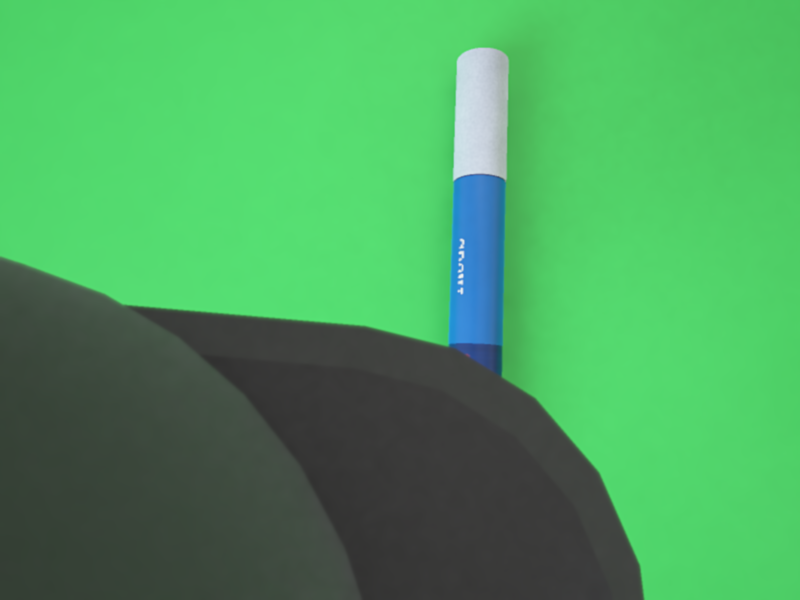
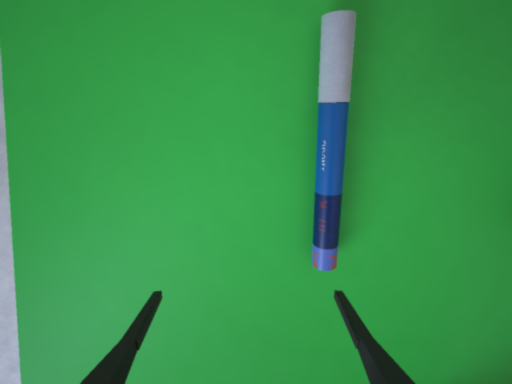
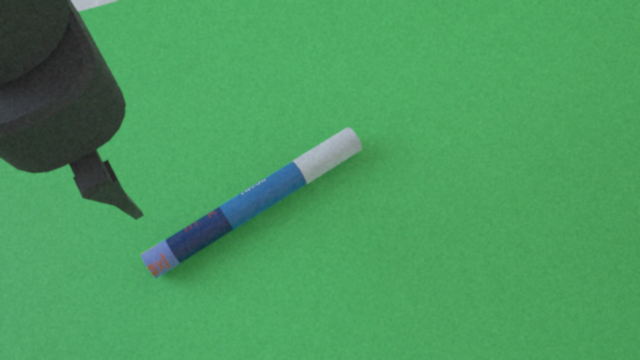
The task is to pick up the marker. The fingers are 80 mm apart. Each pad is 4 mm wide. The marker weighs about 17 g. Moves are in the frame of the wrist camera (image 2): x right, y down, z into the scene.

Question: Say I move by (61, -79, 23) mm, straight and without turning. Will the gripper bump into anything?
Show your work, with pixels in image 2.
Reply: Path of the gripper's tip: (248, 293) to (360, 135)
Height above the table: 55 mm to 9 mm
Nothing is in the way.
Answer: No
